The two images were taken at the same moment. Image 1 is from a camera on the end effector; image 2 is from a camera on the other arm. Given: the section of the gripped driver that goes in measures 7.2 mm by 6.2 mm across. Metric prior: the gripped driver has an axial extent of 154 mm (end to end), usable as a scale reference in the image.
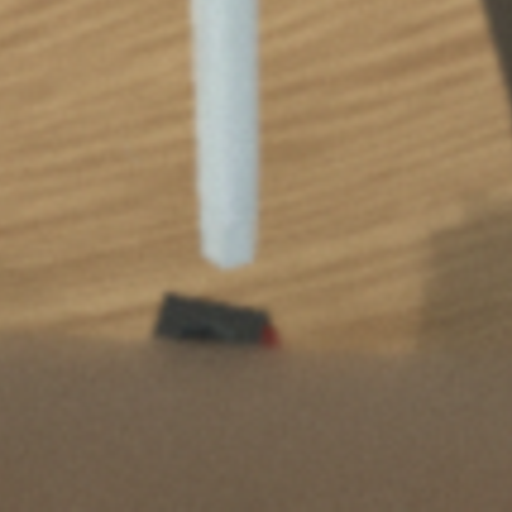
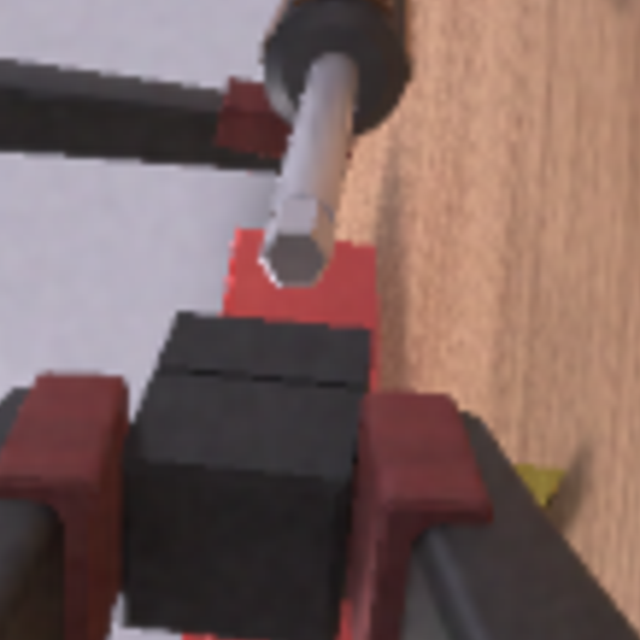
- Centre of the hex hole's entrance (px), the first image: x=204, y=341
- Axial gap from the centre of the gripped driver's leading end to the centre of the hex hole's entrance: 24.6 mm
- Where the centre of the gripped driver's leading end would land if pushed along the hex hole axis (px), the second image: x=260, y=380
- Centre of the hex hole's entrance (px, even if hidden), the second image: x=272, y=399
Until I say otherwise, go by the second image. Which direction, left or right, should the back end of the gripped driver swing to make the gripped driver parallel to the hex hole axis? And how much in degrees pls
Right, 1.4°
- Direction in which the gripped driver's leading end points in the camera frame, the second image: [-0.11, 0.38, -0.92]
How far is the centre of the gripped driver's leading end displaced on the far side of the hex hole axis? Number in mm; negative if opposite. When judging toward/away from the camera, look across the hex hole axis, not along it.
-1.5
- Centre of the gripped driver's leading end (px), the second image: x=295, y=259
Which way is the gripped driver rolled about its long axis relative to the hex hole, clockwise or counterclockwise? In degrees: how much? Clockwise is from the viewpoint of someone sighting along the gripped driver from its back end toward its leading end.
Clockwise, 3.6°
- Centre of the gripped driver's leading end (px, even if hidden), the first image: x=230, y=249
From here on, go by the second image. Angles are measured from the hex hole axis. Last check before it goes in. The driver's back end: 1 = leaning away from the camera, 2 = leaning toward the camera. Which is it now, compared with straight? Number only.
1
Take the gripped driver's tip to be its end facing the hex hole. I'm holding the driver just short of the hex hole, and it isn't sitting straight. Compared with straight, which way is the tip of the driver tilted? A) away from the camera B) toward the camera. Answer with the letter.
B
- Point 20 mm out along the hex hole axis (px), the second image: x=299, y=297
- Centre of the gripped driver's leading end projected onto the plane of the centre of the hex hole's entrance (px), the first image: x=215, y=349
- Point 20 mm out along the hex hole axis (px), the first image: x=215, y=262
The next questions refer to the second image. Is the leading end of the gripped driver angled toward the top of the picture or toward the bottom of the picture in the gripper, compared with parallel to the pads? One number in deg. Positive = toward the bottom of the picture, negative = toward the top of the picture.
-4.5
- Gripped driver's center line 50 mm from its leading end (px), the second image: x=322, y=130
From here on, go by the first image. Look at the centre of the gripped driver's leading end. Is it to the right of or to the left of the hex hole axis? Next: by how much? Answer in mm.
Right, 1.7 mm
